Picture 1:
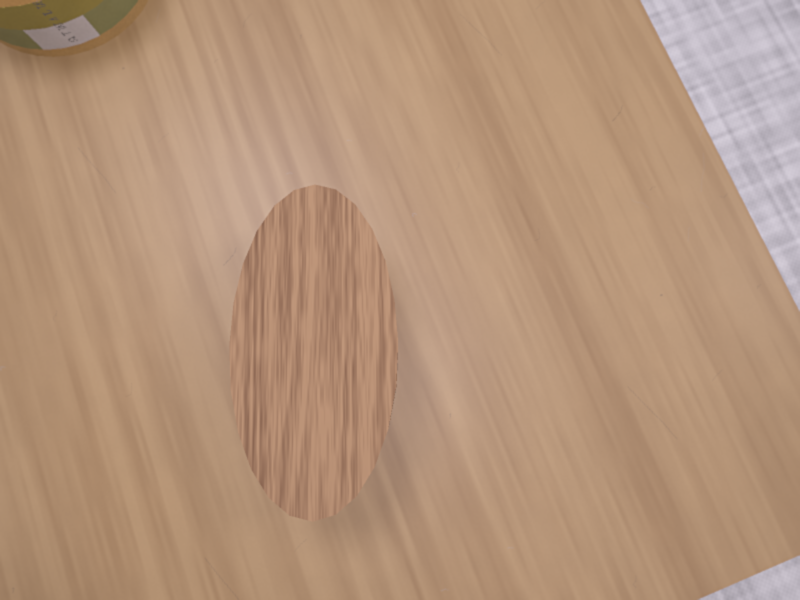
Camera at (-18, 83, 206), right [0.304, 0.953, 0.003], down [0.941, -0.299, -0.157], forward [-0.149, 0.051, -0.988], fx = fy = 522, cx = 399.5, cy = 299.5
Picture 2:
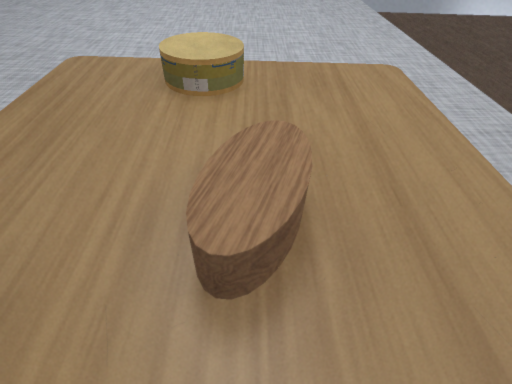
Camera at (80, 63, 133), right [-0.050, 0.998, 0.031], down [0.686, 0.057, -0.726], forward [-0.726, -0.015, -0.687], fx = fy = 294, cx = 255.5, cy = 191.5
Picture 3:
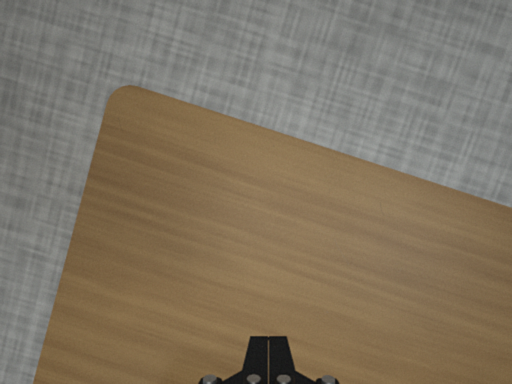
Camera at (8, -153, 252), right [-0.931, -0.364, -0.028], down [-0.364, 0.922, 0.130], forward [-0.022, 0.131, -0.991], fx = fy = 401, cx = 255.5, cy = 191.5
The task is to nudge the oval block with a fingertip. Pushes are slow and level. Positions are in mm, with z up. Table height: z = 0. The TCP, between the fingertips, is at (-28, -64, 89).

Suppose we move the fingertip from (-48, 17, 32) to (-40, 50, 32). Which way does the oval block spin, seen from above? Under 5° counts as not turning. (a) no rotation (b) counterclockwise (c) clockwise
a
